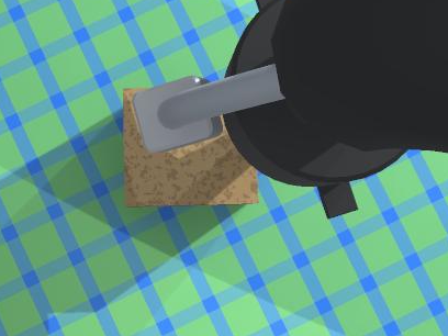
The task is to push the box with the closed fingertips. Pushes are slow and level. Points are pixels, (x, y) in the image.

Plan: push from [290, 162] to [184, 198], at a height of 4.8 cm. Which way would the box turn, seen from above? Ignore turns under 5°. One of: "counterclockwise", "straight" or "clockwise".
clockwise
